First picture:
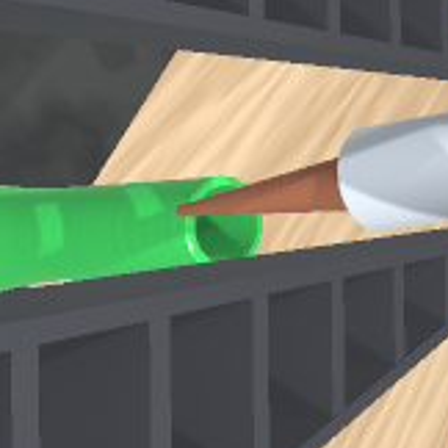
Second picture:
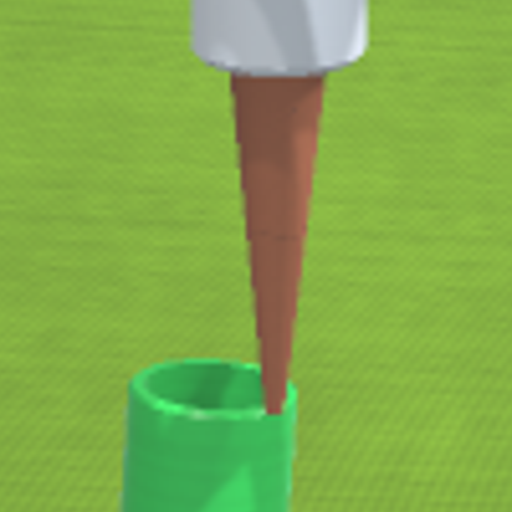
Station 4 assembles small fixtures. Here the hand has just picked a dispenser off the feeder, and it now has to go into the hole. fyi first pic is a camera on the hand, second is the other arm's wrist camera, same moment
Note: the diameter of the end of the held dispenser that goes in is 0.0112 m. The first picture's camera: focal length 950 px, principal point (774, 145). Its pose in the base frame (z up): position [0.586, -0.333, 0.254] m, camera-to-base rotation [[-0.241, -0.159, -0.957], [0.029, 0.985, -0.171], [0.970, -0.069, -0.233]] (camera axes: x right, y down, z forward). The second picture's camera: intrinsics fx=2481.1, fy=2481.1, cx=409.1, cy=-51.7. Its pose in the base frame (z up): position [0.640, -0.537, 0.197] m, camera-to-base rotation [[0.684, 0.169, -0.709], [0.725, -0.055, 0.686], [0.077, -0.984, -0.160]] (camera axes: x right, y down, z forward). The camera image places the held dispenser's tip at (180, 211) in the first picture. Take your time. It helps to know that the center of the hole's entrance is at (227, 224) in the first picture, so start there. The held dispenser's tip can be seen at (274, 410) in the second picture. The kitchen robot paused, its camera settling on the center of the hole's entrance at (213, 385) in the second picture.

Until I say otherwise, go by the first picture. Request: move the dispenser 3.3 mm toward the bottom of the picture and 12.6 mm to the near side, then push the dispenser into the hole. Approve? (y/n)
No. That move goes the wrong way. Tilt the dispenser's tail end 5 degrees toward the bottom of the picture, pivoting on its tip. Shift the dispenser 3.3 mm toward the bottom of the picture and 12.6 mm to the far side. Then push it straight in.
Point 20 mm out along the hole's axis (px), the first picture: (310, 219)
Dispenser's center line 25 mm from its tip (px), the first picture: (289, 192)
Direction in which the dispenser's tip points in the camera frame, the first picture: [-0.96, 0.15, 0.22]
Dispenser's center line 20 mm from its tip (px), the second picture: (276, 245)
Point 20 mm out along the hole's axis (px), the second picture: (224, 223)
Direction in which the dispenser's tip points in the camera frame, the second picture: [-0.02, 0.97, 0.22]
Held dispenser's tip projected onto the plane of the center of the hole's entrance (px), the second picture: (273, 421)
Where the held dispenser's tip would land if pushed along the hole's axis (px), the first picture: (174, 211)
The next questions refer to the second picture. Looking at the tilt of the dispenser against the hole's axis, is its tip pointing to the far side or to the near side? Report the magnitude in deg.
Far side, 3 degrees
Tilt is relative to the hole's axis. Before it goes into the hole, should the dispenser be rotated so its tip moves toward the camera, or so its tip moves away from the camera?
It should be rotated so its tip moves toward the camera.
